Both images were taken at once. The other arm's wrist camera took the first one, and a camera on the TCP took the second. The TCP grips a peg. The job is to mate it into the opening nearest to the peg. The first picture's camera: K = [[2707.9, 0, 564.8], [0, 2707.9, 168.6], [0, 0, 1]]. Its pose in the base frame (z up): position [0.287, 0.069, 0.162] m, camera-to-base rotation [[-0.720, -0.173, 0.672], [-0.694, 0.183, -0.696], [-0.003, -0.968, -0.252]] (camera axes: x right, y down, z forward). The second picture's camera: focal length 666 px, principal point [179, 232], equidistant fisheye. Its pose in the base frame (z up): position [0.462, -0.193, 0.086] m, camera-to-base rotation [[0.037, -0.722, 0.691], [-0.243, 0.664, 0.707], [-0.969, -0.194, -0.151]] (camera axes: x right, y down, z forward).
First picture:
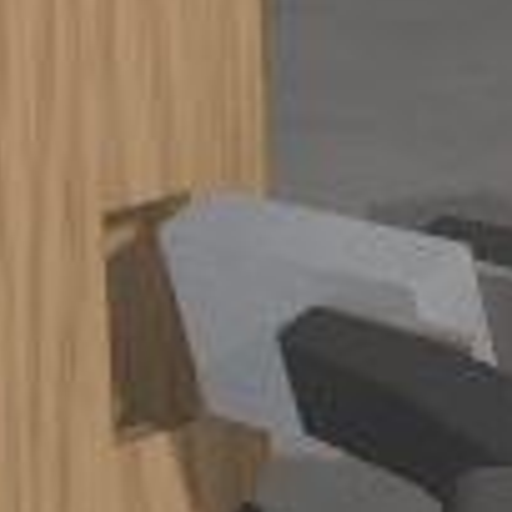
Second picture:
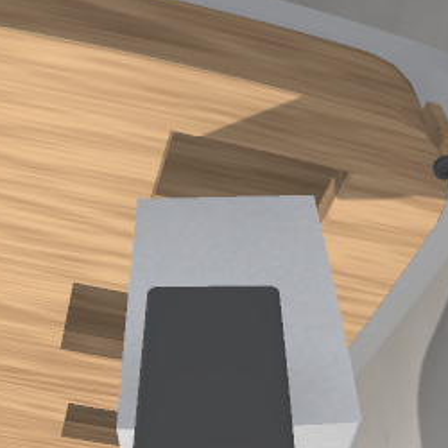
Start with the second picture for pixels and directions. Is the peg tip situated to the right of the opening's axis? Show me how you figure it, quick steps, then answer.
Leading end at [225, 222], opening at [251, 185]
Gap along the axis ≈ 10.4 mm
Pushed straight in, it lands at [224, 178]
Its miss has a component of 26.5 px left
Scale that way ≈ 6.11 px/mm
Offset = 26.5 / 6.11 = 4.3 mm
Answer: No

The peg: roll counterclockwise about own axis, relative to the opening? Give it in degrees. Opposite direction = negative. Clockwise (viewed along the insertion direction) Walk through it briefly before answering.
Across its leading end, its midline runs from [140, 225] to [310, 221]
Matched to the opening, that would run from [141, 205] to [305, 239]
So it's rolled about 17° counterclockwise
Answer: 17

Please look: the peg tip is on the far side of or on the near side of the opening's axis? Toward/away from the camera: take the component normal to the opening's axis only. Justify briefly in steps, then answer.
The second picture: leading end at [225, 222], opening at [251, 185]
The first picture: leading end at [211, 301], opening at [155, 321]
Let g be the gap along the axis, d the offset away from the second picture's camera, and s the offset to the right in the second picture
s ≈ -4.3 mm
In the second picture it looks 5.3 mm out along the axis: 0.65 g + 0.76 d + 0.02 s = 5.3
In the first picture it looks 5.6 mm out along the axis: 0.67 g - 0.51 d + 0.54 s = 5.6
Solving: g = 10.4 mm, d = -1.8 mm
Answer: Near side

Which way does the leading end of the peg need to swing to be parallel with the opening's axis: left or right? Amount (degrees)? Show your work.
Leading end at [225, 222]
10 mm back along its center line: [228, 268]
If it were straight, that would be at [227, 271]
The difference has a component of 1.7 px right
At about 7.12 px/mm, that's 1.7 / 7.12 = 0.2 mm
Its back end leans asin(0.2 / 10) = 1° that way, so its leading end points left
Answer: Right, 1°

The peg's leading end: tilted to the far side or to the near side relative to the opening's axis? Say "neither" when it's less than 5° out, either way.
neither

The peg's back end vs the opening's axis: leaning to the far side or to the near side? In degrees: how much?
Near side, 4°
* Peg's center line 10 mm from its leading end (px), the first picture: [272, 316]
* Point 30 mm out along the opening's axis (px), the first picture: [323, 374]
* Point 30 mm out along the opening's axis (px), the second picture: [261, 332]
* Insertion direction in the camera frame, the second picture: [0.03, -0.70, 0.71]
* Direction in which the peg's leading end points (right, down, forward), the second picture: [0.01, -0.65, 0.76]
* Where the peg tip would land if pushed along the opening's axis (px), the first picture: [155, 284]

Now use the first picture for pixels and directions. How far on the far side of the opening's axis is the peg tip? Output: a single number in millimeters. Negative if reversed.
-1.9

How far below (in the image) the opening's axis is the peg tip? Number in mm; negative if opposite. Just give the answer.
-4.3

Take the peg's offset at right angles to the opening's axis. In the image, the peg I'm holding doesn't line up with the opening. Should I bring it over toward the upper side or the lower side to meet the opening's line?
lower
